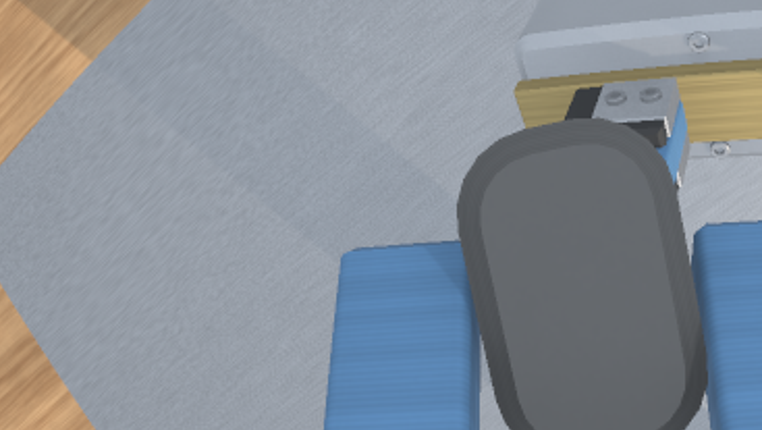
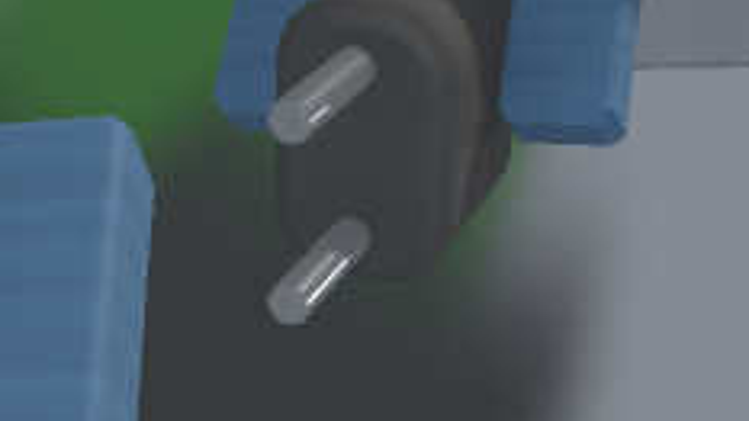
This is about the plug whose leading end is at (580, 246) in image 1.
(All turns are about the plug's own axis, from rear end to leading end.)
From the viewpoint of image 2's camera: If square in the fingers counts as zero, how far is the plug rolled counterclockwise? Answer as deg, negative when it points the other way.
-8
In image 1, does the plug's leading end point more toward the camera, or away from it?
away
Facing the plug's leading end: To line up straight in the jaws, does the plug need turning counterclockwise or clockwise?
counterclockwise
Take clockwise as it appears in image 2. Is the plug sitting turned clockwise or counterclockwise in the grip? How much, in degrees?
clockwise, 8°
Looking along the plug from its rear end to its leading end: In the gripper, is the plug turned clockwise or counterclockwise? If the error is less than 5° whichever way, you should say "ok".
counterclockwise
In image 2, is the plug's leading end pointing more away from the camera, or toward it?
toward
